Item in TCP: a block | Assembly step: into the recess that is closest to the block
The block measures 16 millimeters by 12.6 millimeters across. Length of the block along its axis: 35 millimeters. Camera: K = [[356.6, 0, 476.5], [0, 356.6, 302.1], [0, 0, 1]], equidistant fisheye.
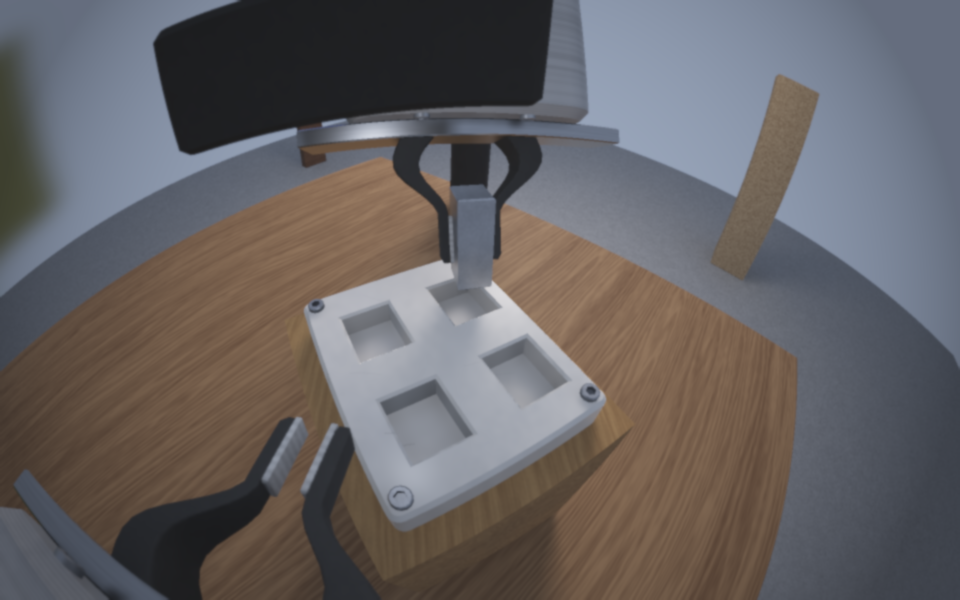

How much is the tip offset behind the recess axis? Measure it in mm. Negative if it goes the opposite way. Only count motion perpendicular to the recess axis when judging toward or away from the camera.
3.7

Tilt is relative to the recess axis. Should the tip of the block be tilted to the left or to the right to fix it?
The tip should be tilted to the left.

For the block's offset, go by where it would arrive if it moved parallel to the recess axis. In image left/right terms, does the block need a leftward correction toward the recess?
Yes

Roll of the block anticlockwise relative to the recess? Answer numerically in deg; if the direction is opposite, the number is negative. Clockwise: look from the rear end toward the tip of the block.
-19.3

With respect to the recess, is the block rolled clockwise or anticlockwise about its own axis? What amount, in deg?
19.3° clockwise

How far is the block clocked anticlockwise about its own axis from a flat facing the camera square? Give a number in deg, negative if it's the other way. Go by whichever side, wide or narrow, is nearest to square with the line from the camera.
12.5

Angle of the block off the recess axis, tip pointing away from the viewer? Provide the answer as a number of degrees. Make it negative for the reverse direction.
-5.7

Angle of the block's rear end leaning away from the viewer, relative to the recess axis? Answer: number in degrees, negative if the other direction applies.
5.7

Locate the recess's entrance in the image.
(462, 297)

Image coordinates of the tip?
(470, 277)

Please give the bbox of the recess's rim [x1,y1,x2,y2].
[427, 274, 499, 324]

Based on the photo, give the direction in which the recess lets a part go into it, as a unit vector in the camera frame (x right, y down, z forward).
[-0.06, 0.74, 0.67]

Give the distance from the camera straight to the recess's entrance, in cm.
13.9 cm

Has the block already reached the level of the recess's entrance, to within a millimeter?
No

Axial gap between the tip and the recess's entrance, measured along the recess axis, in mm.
6.9 mm

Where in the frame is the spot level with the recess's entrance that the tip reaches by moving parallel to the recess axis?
(469, 291)

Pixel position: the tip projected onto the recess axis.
(463, 283)

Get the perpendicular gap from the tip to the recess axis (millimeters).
4.5
